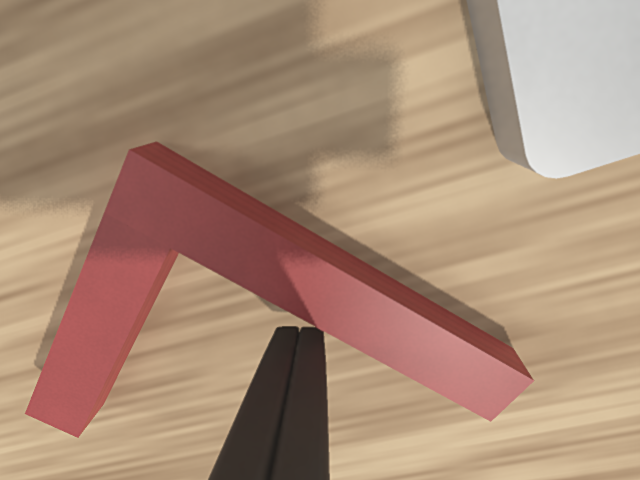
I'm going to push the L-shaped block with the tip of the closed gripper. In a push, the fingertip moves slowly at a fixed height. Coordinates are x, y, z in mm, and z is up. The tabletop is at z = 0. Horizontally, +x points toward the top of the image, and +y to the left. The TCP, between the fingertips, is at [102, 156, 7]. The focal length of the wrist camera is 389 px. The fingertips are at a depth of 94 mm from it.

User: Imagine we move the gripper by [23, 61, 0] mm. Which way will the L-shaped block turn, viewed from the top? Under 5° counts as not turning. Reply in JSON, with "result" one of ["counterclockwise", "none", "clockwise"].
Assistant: {"result": "none"}
